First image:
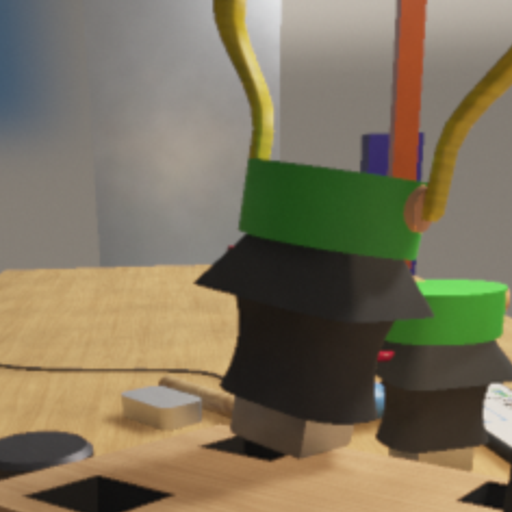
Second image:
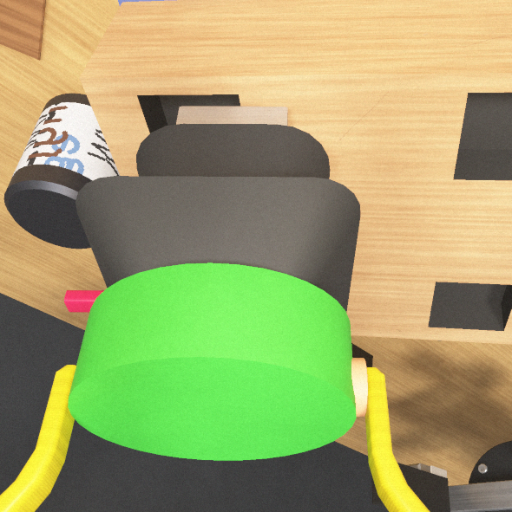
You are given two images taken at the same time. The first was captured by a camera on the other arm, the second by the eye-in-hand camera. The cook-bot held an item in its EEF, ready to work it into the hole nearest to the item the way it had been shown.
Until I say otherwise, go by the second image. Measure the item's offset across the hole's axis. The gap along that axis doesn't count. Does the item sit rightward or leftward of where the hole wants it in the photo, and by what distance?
Rightward, 10.9 mm
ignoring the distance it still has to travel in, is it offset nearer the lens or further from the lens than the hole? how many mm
nearer the lens, 5.2 mm
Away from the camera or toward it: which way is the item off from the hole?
toward
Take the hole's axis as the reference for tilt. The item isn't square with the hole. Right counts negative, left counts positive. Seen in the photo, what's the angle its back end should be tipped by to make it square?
6.5°
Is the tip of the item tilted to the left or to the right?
The tip is tilted to the left.
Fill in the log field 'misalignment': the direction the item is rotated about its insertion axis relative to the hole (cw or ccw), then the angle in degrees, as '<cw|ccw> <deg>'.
cw 5.6
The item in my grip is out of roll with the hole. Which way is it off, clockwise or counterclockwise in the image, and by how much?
Clockwise, by 5.6°.
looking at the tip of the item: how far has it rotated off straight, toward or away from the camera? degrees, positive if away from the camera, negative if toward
+2.6°
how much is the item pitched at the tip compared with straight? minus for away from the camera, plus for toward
-2.6°
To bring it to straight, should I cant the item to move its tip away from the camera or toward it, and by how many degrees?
Tip toward the camera, 2.6°
